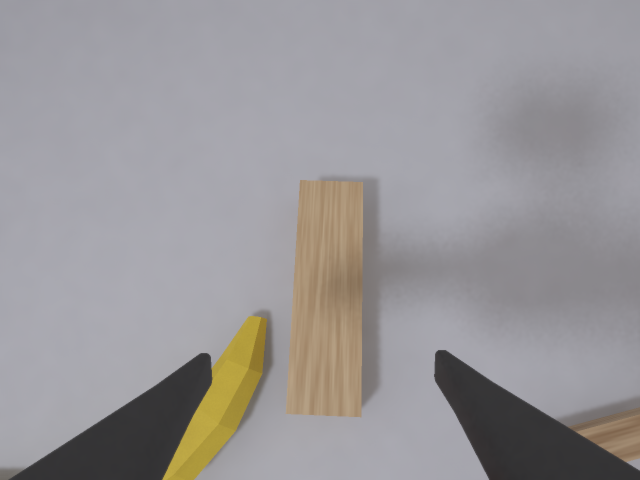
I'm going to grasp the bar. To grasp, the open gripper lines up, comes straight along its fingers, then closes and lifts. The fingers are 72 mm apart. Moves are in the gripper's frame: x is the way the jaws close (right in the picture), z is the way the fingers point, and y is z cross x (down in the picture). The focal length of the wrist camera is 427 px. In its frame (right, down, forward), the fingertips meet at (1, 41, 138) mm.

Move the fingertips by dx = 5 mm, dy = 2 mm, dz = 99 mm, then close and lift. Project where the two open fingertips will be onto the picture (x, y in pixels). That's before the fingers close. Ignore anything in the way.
(265, 283) and (395, 281)

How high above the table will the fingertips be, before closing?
27 mm

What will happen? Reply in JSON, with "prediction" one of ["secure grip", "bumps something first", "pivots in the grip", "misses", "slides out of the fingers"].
{"prediction": "secure grip"}
